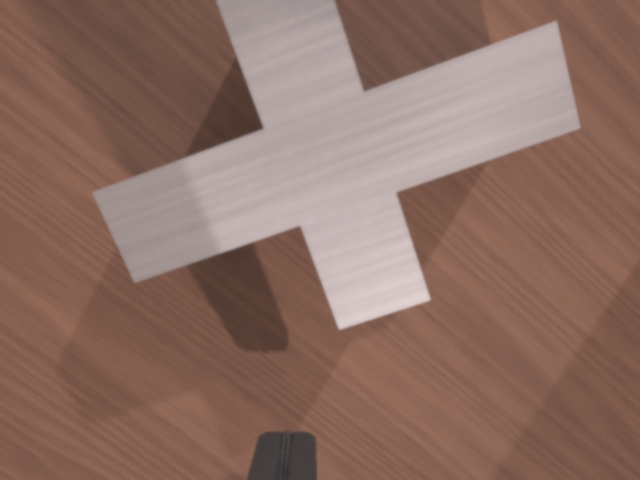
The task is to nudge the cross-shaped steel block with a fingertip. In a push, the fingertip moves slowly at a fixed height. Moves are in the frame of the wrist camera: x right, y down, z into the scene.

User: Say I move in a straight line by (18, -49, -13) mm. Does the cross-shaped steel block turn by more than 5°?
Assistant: Yes

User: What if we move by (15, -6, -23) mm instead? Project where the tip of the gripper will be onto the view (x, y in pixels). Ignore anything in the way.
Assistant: (352, 453)
